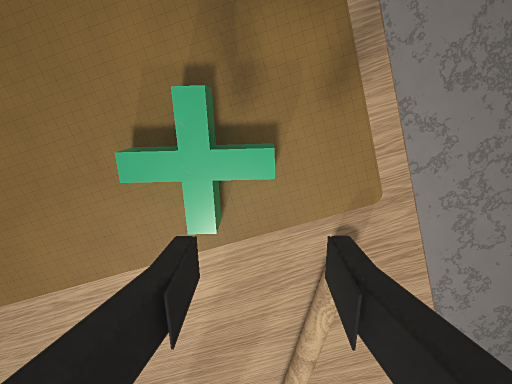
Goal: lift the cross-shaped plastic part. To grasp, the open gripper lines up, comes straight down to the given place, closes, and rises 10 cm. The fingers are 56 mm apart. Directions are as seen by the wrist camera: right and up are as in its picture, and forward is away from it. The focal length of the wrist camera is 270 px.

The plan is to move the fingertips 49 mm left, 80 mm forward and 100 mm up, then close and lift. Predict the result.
It's held firmly, and lifts cleanly.
